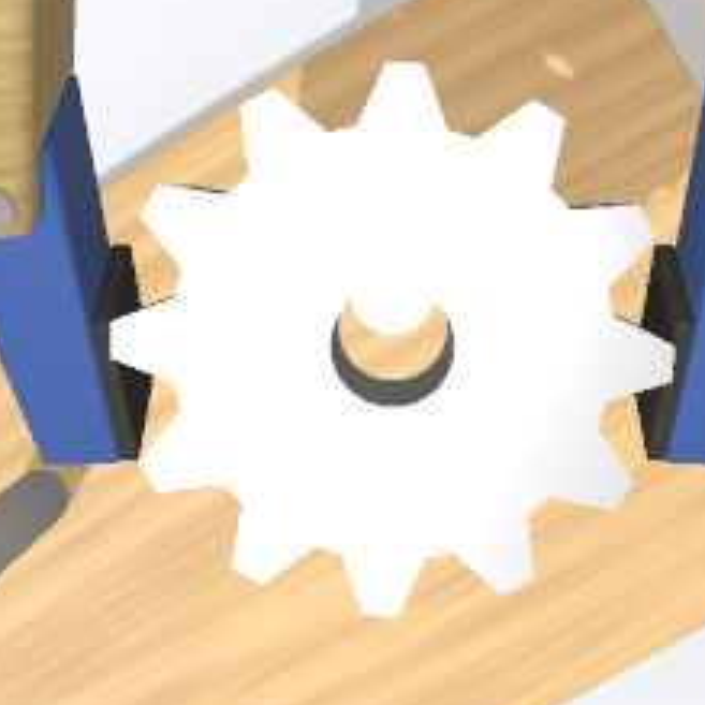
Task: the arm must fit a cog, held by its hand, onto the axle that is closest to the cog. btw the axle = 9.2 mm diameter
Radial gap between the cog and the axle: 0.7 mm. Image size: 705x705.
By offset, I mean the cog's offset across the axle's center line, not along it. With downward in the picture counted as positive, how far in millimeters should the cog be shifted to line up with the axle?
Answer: -2.2 mm
